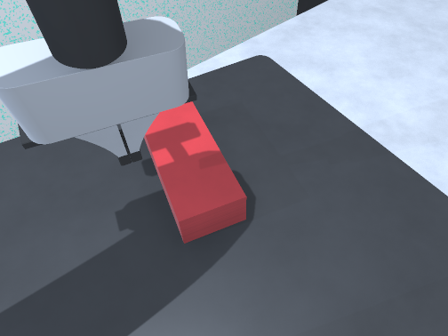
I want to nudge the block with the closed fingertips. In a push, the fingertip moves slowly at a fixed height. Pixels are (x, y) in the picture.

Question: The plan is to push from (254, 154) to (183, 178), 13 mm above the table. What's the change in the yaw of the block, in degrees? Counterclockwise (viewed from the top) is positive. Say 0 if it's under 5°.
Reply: -29
